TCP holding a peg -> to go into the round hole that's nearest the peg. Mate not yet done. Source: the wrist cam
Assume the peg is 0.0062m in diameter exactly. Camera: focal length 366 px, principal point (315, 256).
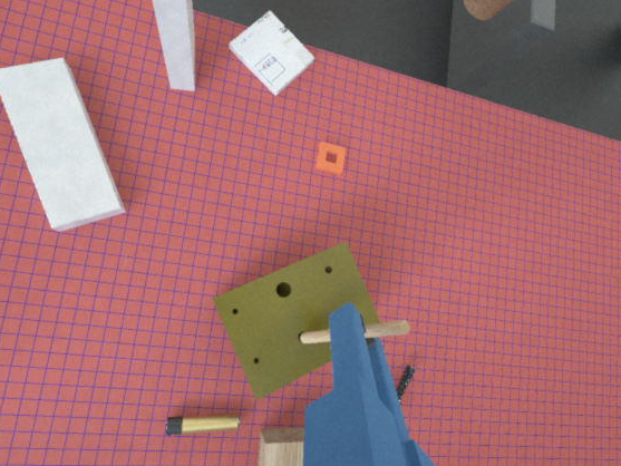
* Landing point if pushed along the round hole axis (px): (303, 337)
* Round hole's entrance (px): (303, 337)

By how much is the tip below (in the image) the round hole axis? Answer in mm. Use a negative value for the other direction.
0.4
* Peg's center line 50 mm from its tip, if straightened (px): (330, 350)

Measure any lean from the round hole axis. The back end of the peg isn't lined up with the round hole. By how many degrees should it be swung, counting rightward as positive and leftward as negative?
-24.8°

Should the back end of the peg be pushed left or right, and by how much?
Left, 24.8°

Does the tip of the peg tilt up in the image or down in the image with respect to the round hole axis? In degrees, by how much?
Down, 8.8 degrees

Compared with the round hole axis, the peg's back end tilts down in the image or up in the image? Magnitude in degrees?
Up, 8.8 degrees
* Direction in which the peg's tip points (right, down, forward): [-0.64, 0.23, 0.73]
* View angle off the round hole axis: 15.0 degrees
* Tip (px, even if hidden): (304, 338)
